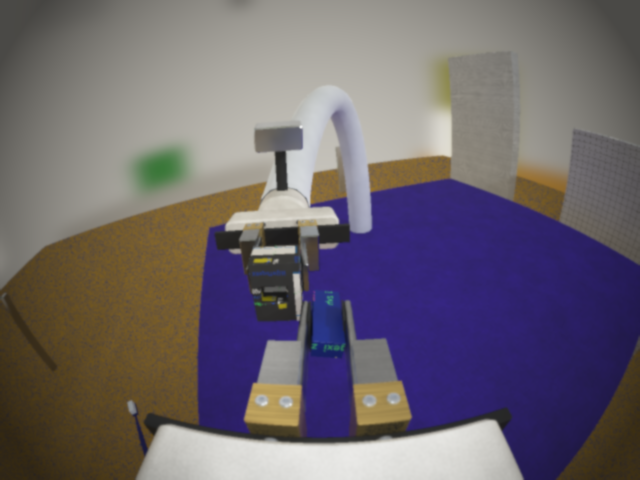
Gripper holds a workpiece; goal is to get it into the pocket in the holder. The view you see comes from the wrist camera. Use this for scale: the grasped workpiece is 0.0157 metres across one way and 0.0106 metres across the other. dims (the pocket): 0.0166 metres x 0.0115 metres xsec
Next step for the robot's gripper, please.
Swing the workpiece's rear end 3.6° to the right, pivoting on its leading end. Twist it 8.2° anticlockwise, as seen from its rear end. Shift the workpiece 33 mm to the left and 1 mm toward the viewer. Then guide it straight in.
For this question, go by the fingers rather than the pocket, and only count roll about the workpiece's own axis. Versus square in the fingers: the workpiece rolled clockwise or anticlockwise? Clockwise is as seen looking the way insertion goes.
Clockwise
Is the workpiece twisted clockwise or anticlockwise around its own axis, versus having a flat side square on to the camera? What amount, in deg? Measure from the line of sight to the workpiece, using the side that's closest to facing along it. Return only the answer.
9.6° clockwise
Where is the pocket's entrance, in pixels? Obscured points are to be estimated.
(273, 295)
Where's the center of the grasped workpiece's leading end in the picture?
(325, 297)
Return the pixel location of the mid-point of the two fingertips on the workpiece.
(326, 316)
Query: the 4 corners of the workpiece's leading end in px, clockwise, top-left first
(313, 289), (338, 291), (336, 305), (311, 303)
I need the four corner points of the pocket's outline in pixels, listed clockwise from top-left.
(259, 288), (285, 287), (287, 302), (261, 303)
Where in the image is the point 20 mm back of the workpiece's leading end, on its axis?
(326, 317)
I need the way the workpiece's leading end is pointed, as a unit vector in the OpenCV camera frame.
[-0.01, -0.37, 0.93]
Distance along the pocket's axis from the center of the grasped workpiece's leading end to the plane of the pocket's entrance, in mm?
2 mm
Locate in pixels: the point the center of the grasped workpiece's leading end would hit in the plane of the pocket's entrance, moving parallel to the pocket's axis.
(324, 295)
